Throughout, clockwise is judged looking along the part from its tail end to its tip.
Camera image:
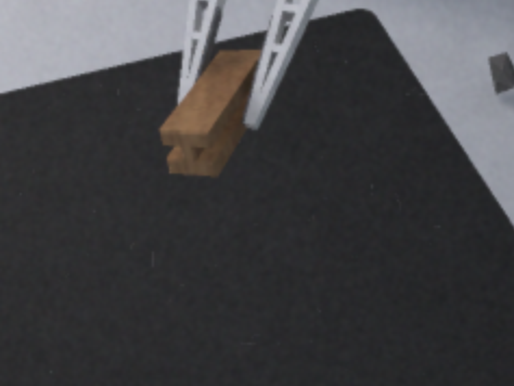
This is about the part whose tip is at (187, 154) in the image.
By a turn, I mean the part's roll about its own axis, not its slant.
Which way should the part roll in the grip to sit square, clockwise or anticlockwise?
Anticlockwise
